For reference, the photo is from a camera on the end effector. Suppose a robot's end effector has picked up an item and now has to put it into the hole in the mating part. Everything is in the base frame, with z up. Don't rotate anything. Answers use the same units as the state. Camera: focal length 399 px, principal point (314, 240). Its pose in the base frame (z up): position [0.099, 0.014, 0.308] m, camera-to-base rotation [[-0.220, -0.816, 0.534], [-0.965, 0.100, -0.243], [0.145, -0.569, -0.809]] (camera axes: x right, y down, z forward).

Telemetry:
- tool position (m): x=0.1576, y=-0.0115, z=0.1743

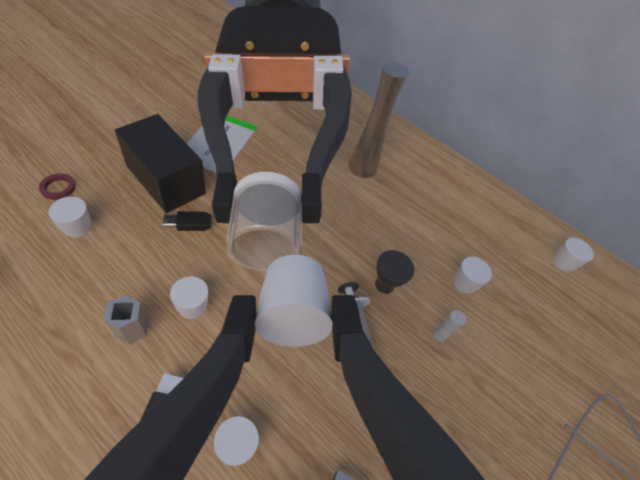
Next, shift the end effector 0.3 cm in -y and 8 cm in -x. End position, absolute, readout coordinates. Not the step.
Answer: x=0.0776, y=-0.0145, z=0.1743
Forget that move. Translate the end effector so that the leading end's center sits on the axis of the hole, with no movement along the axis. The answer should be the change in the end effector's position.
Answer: x=0.0027, y=0.0128, z=-0.0014
